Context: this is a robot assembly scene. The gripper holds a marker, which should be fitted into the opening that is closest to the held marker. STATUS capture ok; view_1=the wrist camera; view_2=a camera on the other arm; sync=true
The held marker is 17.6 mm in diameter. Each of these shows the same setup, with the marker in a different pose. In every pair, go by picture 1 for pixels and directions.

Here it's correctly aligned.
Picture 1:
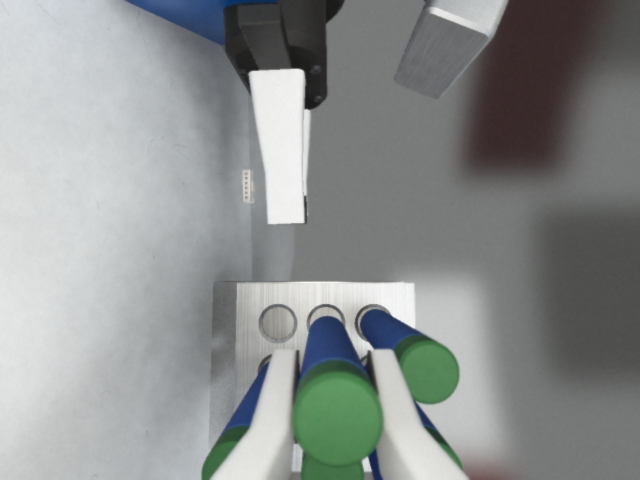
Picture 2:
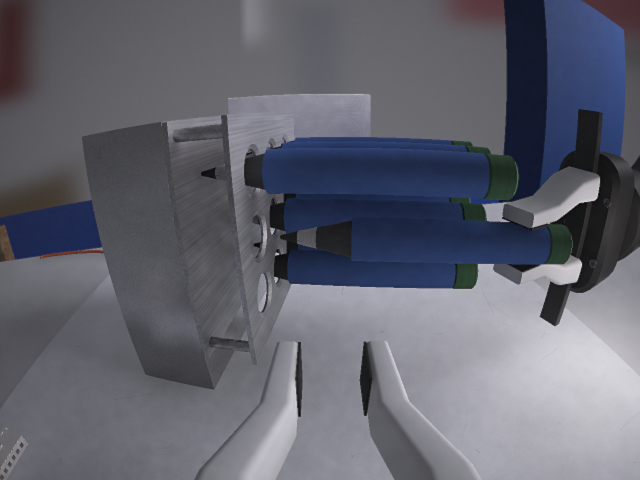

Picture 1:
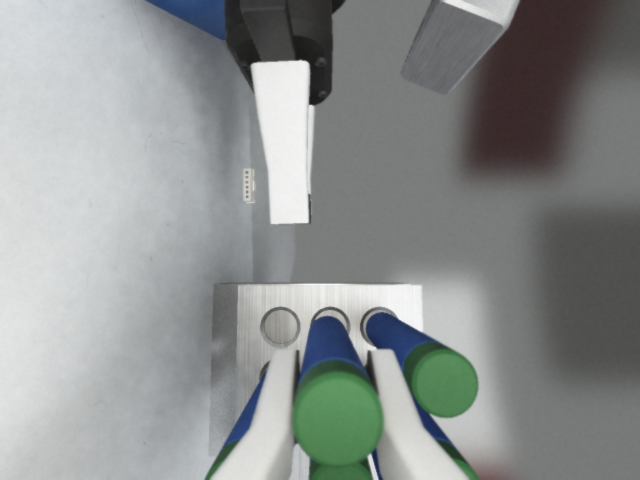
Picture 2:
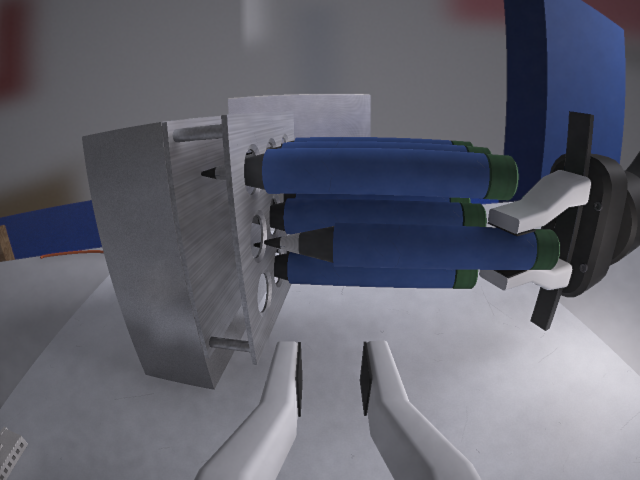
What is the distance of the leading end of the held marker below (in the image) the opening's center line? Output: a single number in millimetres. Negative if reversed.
-1.0
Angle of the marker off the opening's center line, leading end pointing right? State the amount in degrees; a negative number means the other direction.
0.0
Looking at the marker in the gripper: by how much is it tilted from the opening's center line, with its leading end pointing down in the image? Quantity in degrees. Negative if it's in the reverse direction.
0.0
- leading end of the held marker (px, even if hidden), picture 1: [326, 325]
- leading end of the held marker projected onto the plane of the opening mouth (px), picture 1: [326, 325]

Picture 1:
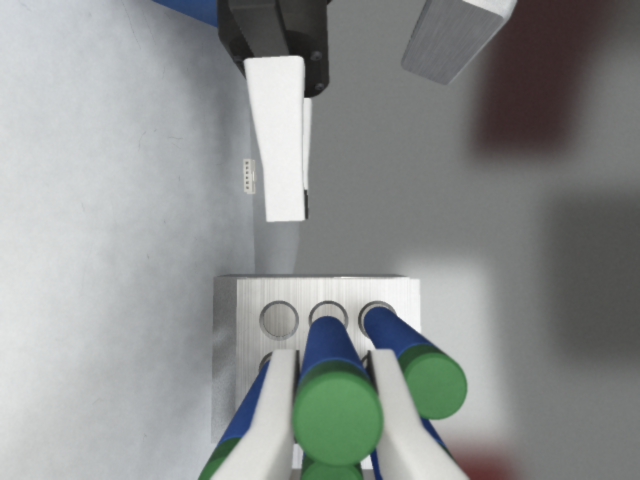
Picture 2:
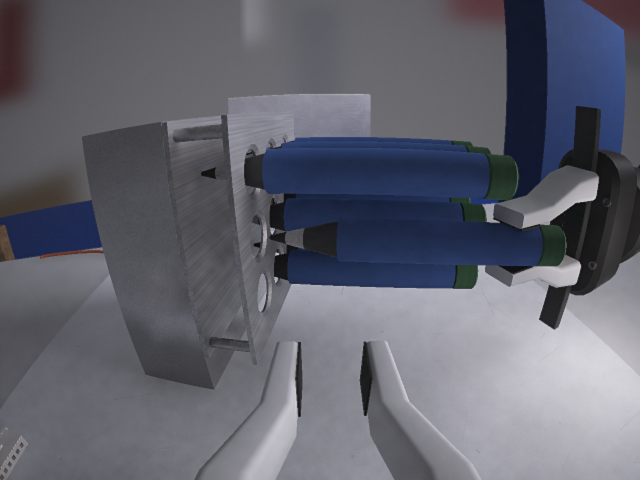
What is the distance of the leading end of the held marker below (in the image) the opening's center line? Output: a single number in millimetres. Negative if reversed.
2.1
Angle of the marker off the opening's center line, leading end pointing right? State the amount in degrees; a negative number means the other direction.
-0.9
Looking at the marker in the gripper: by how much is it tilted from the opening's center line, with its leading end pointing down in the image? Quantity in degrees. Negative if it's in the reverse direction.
2.5
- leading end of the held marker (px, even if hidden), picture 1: [326, 325]
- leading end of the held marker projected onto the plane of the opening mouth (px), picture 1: [326, 324]
